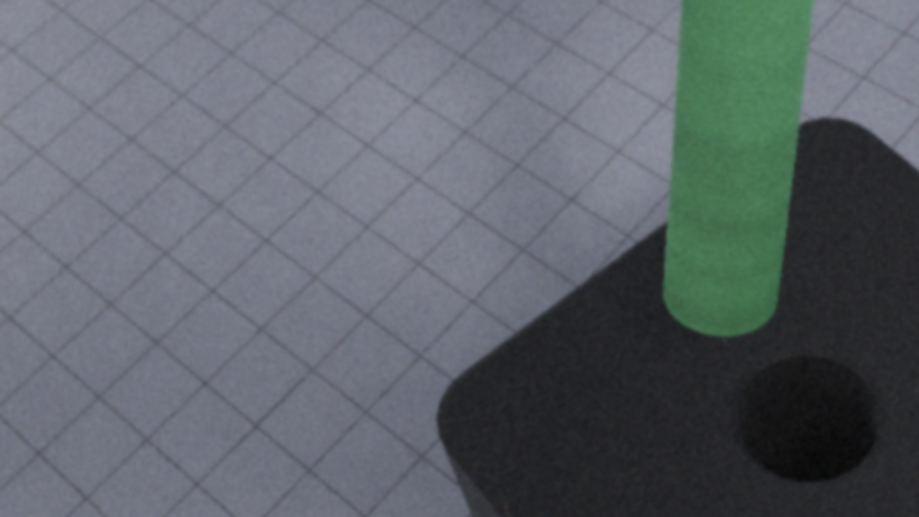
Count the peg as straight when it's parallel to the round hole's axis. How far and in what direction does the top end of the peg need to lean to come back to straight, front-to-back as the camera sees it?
13.4° toward the camera
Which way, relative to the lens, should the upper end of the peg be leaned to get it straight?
Toward the lens
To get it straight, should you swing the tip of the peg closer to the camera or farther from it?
farther
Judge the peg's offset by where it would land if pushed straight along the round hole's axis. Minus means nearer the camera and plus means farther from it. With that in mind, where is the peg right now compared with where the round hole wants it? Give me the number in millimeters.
+5.2 mm
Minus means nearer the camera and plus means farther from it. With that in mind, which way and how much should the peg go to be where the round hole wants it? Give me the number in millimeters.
-5.2 mm
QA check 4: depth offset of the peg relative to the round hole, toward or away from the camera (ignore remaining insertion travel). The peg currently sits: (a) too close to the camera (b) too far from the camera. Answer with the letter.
b
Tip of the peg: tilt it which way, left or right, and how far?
7.0° to the right
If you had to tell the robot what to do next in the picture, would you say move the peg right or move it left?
I'd say move it right.
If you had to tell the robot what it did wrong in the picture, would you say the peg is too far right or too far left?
I'd say it's too far left.
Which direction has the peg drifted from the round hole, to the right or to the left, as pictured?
It has drifted to the left.
